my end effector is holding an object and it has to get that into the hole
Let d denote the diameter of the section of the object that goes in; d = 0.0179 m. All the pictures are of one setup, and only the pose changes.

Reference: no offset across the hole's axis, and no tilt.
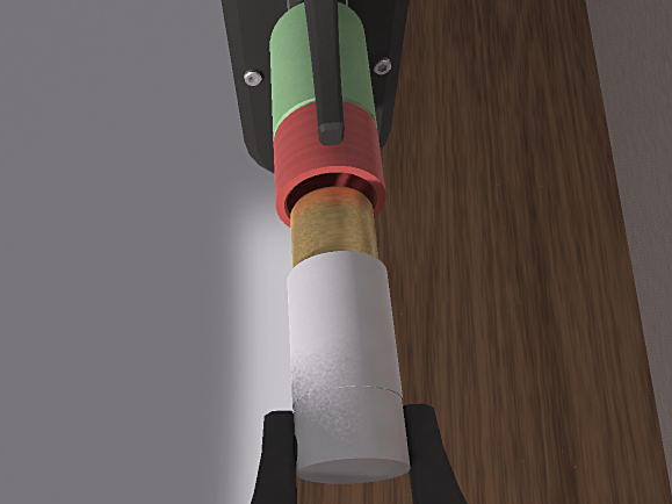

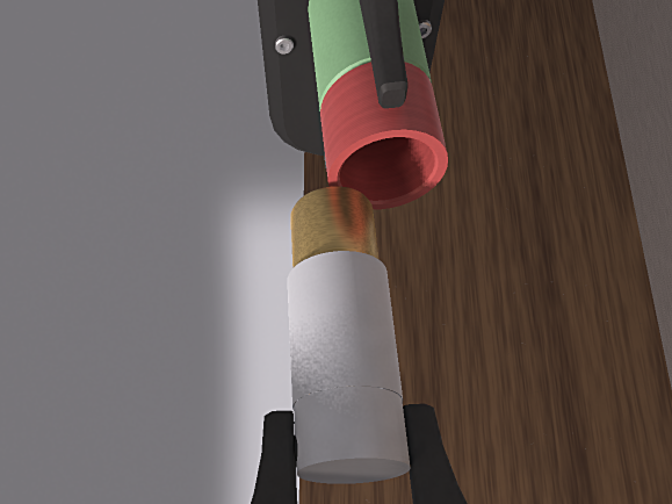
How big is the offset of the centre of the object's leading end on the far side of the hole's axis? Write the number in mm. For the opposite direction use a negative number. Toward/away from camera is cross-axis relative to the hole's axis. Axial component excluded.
7.5

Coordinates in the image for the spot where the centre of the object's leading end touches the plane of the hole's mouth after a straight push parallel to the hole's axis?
[330, 206]

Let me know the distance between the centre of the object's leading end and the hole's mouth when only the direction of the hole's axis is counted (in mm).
1.5 mm

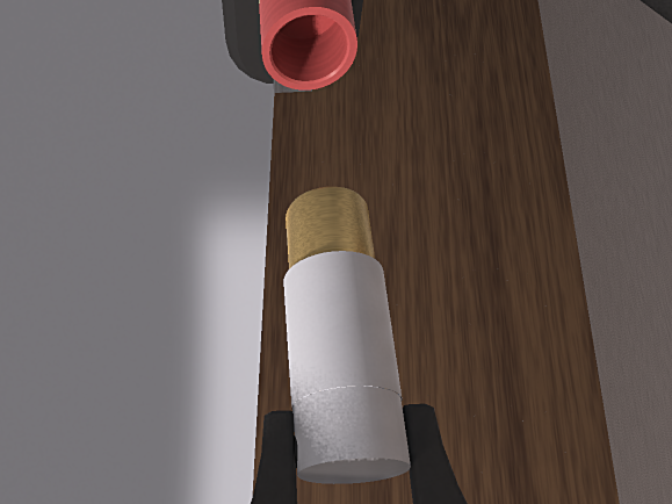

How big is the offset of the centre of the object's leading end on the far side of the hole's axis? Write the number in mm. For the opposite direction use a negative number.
0.0

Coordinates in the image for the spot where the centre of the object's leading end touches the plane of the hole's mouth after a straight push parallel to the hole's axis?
[309, 51]

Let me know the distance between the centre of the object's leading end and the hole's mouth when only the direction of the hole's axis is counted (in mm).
50.1 mm

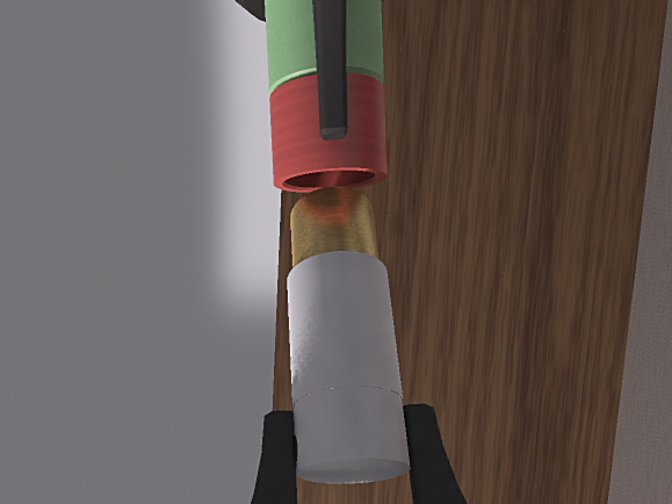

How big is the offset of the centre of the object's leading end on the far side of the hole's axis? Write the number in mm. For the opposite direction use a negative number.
2.1

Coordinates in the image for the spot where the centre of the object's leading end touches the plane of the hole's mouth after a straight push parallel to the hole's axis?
[329, 183]

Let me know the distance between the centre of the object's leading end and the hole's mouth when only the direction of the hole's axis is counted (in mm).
6.2 mm

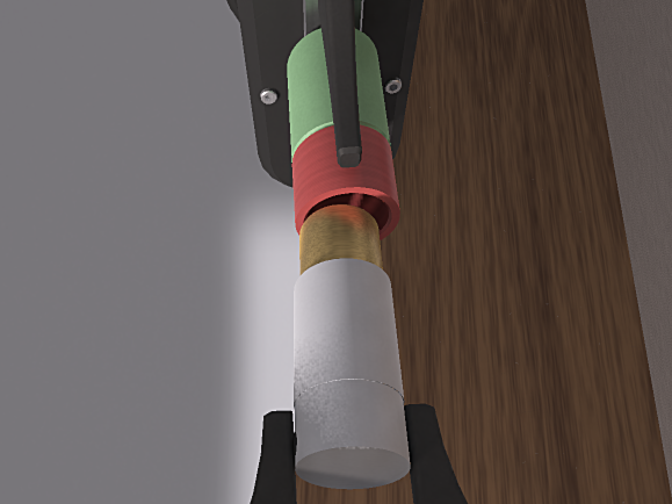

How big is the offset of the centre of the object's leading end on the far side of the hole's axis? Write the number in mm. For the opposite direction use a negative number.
-1.3

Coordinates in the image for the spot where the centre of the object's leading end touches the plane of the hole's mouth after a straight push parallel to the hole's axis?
[337, 219]

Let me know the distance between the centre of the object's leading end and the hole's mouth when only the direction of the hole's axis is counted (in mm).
3.5 mm

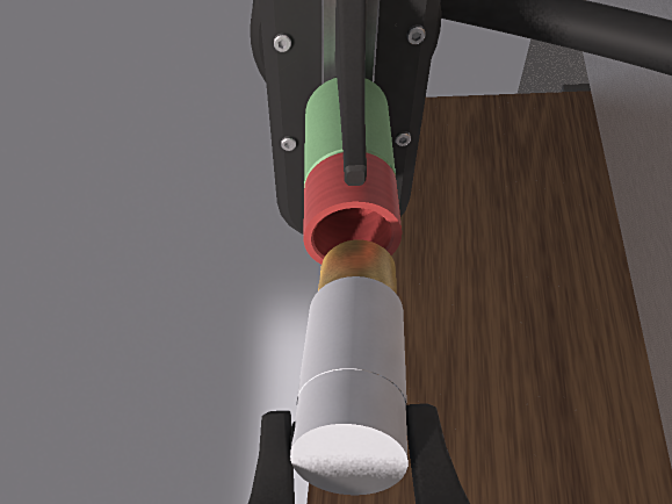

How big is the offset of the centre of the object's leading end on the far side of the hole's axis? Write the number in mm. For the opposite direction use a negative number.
1.7

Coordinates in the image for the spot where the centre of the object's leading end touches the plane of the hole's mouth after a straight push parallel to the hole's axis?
[356, 243]

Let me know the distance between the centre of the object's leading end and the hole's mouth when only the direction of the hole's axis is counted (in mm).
8.8 mm

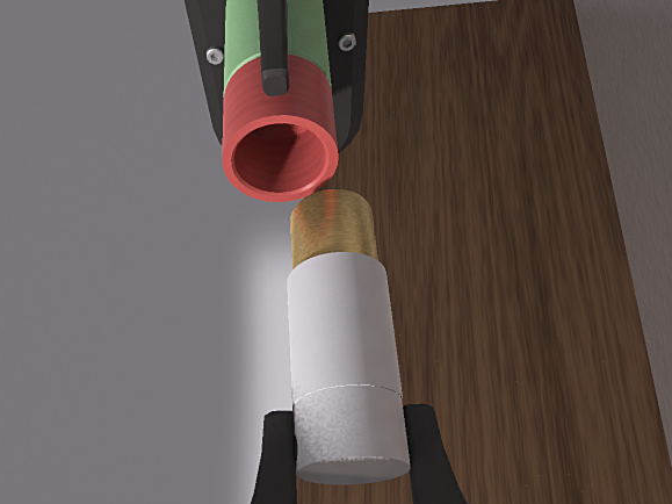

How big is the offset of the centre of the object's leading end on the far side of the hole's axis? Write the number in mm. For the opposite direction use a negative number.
11.8

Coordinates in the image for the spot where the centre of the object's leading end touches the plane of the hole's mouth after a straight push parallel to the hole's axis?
[329, 197]

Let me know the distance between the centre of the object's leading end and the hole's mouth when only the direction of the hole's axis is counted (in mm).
5.2 mm

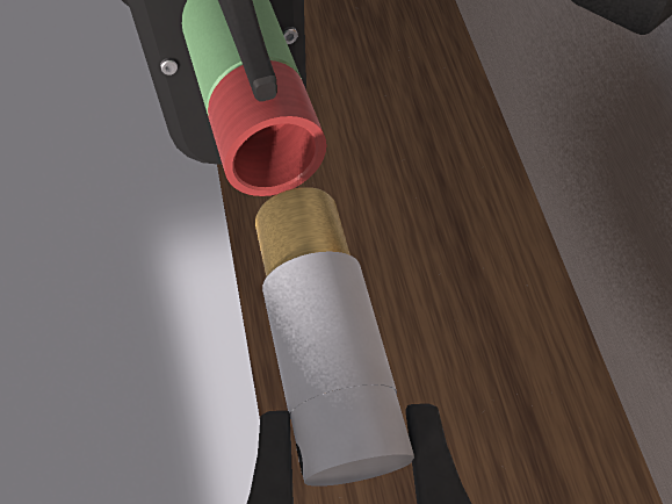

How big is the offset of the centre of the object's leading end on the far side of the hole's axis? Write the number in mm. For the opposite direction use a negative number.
-0.1

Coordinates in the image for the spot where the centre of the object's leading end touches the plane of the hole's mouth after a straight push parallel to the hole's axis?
[275, 158]

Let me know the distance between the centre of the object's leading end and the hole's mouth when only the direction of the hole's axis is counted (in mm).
16.2 mm
